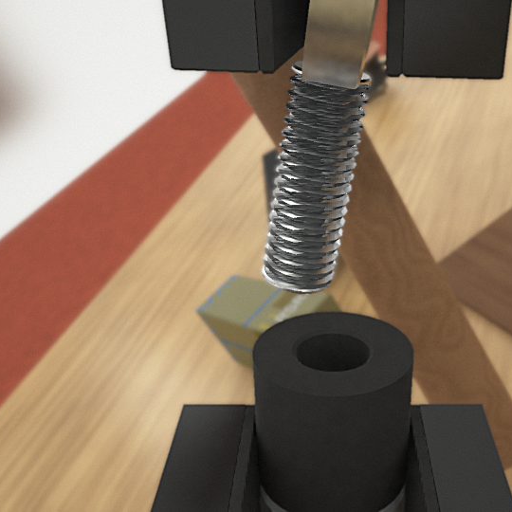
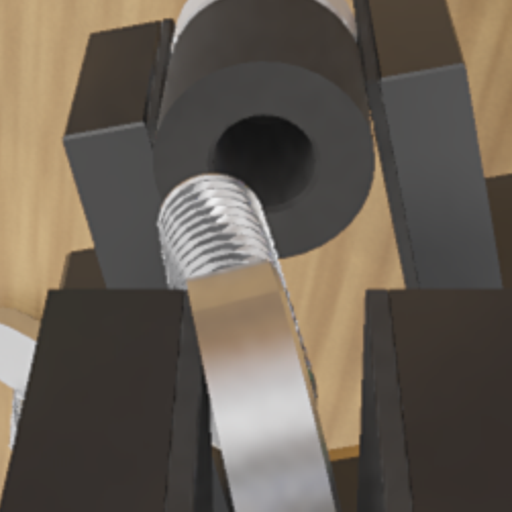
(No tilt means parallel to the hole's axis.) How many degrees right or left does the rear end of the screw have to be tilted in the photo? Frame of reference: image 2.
10° left.
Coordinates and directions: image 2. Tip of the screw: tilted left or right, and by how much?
Left by 10°
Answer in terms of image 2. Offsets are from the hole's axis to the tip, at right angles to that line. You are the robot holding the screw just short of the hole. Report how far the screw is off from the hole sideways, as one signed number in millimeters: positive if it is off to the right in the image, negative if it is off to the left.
-4.1 mm
